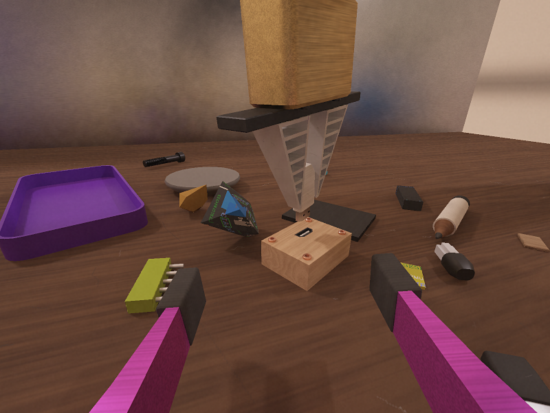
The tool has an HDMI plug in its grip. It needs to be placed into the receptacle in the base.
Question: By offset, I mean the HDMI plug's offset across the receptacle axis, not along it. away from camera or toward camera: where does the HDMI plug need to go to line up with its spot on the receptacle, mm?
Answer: away from camera, 2 mm
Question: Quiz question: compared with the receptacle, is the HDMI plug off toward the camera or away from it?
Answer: Toward it
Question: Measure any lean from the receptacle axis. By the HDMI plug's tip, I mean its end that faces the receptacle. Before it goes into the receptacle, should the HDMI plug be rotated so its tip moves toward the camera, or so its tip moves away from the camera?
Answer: It should be rotated so its tip moves toward the camera.
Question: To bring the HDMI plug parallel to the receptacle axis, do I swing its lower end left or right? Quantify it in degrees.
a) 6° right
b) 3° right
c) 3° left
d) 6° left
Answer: c
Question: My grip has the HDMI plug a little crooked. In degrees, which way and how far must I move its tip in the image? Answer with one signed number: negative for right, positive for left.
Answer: 3°
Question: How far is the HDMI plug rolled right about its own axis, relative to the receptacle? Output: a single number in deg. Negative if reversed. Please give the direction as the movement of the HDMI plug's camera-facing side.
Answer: 3
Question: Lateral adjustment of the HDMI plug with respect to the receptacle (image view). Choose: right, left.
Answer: Right
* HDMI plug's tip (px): [303, 217]
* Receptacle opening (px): [304, 232]
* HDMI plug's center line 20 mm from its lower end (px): [303, 192]
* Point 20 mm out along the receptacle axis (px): [306, 208]
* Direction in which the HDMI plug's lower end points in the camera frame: [0.05, 0.88, 0.47]
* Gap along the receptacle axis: 14 mm
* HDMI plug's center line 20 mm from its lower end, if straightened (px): [305, 191]
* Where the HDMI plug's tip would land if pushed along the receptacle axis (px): [302, 233]
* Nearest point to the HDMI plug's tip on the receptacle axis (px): [305, 216]
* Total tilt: 6°
